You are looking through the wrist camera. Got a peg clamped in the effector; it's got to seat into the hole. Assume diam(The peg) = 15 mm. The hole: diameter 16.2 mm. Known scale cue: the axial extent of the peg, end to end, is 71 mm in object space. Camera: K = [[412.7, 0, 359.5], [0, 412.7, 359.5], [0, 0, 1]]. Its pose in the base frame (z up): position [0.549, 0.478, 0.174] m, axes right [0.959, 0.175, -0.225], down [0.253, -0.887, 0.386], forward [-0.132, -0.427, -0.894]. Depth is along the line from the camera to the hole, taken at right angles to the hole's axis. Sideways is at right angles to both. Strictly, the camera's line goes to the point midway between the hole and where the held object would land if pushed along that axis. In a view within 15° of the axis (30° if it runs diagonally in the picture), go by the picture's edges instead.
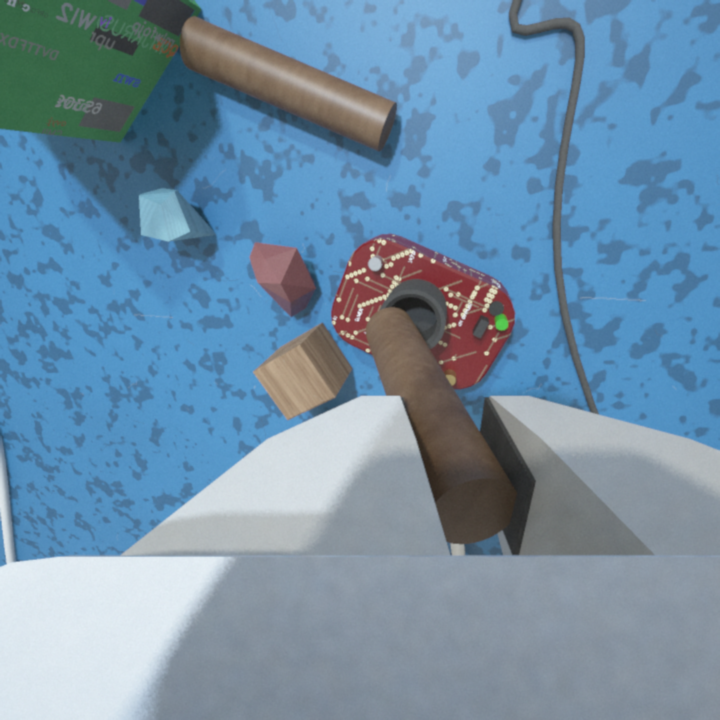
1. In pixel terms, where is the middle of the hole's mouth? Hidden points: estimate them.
(410, 322)
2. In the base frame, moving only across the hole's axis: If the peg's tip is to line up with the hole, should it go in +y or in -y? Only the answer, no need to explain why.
+y
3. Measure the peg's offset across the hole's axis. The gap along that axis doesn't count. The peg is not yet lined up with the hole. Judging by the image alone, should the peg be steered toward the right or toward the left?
Toward the right
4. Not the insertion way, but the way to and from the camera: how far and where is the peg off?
3.2 mm too far from the camera
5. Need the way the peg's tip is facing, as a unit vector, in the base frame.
[-0.36, 0.03, -0.93]
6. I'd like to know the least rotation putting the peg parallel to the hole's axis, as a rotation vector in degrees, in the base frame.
[-2, -21, 0]
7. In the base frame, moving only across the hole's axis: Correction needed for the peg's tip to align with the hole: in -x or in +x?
+x
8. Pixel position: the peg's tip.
(389, 330)
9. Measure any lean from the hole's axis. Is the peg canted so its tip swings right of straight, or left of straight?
Left
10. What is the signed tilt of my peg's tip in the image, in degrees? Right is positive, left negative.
-21°
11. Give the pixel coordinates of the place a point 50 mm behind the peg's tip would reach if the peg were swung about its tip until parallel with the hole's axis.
(349, 409)
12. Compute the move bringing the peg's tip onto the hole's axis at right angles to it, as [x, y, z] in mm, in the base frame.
[5.7, 2.2, 0.0]
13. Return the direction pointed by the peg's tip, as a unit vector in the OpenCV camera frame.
[-0.13, -0.48, 0.87]
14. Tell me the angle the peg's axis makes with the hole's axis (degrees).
21°
